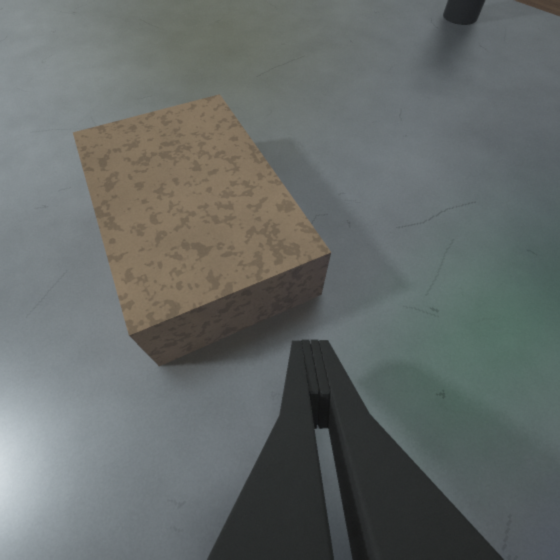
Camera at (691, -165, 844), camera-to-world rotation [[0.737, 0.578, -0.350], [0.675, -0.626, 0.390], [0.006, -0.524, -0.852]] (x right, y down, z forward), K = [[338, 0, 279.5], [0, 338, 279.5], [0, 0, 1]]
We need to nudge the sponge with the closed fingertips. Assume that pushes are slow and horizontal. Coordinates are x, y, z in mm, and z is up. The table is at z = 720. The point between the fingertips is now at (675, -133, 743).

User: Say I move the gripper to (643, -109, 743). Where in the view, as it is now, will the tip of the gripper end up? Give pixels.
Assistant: (284, 251)

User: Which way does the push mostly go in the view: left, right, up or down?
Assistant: up

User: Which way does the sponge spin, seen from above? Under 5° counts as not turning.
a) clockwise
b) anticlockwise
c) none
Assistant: b

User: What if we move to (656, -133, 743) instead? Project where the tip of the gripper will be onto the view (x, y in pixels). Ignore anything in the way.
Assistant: (264, 316)

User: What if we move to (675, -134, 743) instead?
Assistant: (308, 357)

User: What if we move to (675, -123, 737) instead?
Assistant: (327, 338)
